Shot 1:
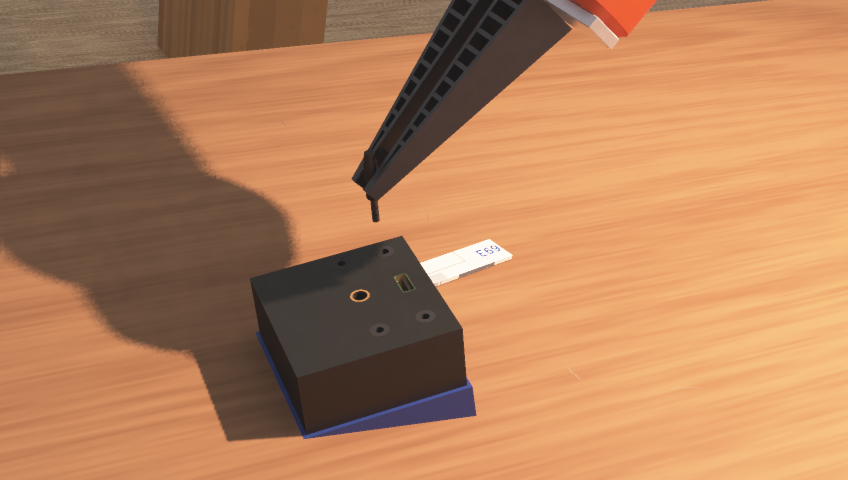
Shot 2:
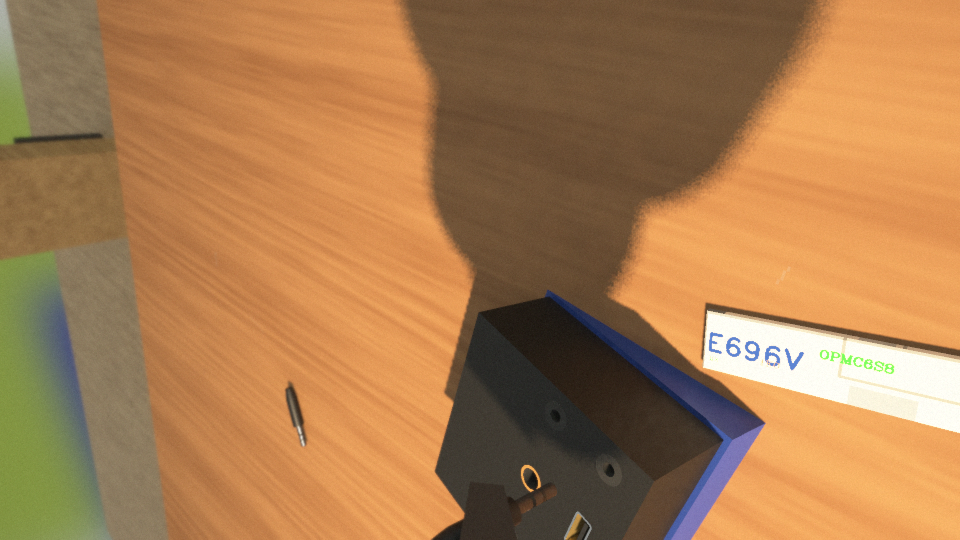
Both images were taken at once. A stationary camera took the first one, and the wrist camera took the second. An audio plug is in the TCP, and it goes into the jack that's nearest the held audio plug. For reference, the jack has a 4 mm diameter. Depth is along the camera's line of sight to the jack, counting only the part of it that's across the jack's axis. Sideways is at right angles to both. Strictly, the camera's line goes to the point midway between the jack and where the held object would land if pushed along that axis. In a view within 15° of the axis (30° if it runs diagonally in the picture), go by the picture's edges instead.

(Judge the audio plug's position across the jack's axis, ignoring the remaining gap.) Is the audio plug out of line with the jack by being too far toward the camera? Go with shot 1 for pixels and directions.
Yes
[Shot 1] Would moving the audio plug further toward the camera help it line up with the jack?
No
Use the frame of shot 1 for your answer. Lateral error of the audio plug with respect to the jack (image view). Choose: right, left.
Left
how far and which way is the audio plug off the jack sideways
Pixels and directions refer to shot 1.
2.4 mm left
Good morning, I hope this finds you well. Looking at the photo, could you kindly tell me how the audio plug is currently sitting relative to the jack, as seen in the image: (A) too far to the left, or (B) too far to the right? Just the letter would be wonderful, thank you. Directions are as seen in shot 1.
A
